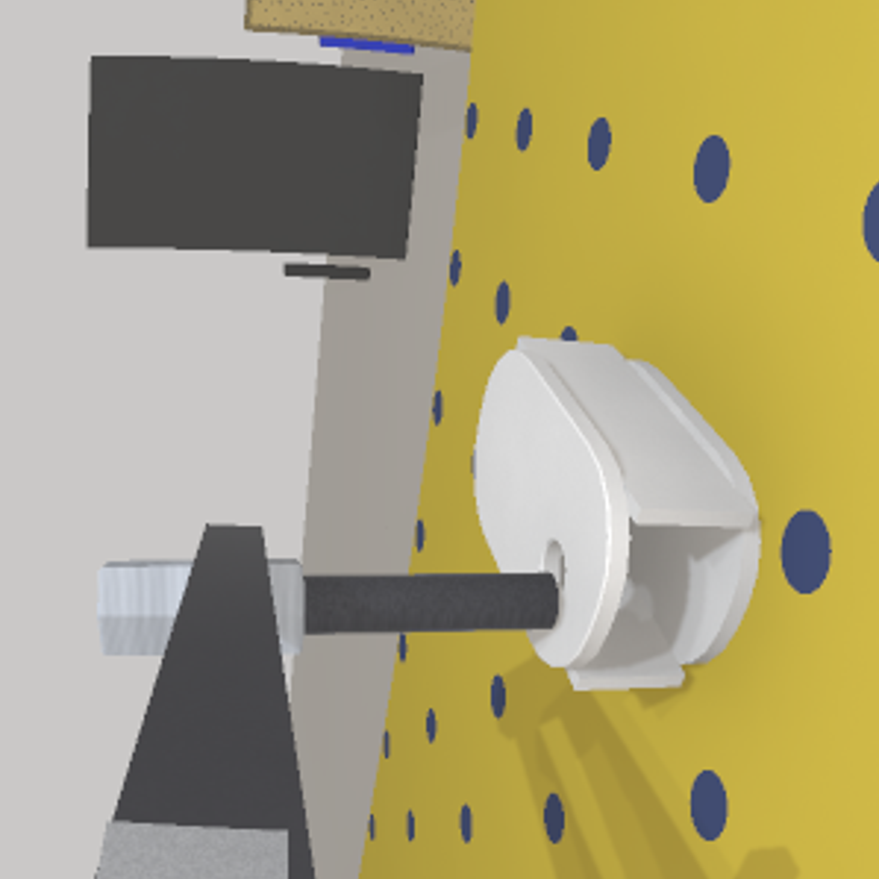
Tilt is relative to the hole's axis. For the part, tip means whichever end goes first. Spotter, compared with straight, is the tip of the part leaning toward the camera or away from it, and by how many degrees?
Toward the camera, 3.4°

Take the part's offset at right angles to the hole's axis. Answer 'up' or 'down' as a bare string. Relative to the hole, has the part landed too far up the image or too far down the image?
down
